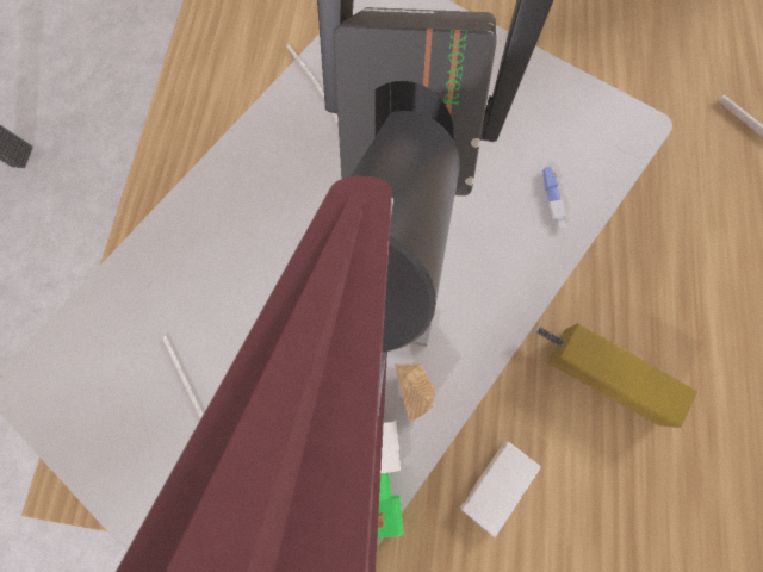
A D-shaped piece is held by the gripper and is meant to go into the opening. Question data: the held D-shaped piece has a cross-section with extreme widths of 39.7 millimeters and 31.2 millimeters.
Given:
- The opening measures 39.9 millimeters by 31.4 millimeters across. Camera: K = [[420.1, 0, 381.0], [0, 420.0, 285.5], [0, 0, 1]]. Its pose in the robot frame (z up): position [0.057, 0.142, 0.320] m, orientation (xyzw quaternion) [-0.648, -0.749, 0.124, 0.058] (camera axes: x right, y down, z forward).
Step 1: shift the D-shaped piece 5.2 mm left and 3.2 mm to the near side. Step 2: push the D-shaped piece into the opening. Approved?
Not yet. Roll the D-shaped piece 16.9° counterclockwise, as seen from its tail end. Then make that move, and slide it straight in.
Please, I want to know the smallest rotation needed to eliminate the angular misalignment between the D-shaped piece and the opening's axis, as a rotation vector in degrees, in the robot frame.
[-1, 1, 1]
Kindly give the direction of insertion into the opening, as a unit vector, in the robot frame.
[-0.83, 0.03, -0.56]
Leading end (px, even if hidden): (405, 164)
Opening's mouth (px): (403, 134)
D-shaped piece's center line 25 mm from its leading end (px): (393, 195)
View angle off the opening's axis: 22.4°
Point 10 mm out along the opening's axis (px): (399, 144)
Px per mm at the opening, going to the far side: 2.5
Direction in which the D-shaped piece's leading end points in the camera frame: [0.21, -0.62, 0.76]
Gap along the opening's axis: 17.2 mm
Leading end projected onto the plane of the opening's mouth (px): (412, 146)
